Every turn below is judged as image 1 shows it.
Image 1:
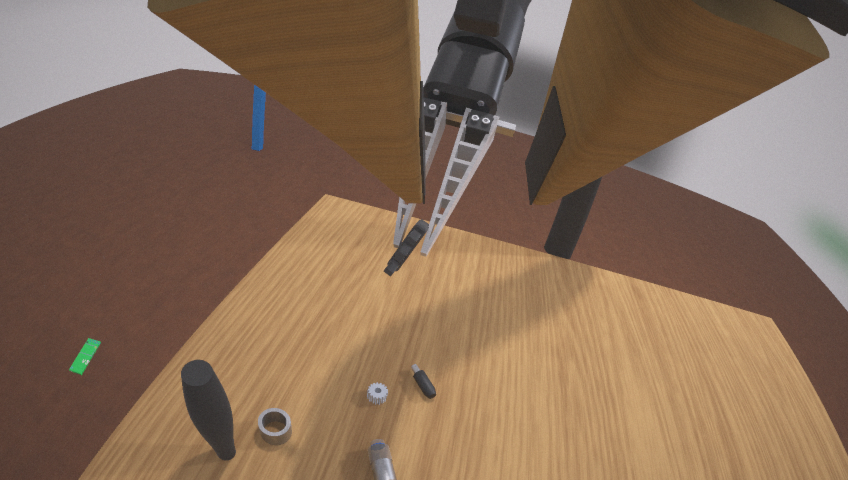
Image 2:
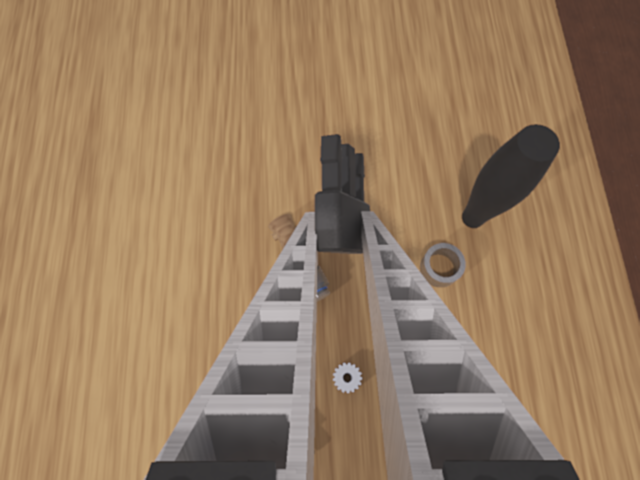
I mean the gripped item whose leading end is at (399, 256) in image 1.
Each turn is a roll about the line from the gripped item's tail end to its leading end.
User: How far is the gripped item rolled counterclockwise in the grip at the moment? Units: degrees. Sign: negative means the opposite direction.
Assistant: -21
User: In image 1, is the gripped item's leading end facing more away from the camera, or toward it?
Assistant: toward
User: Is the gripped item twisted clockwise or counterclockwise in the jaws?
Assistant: clockwise
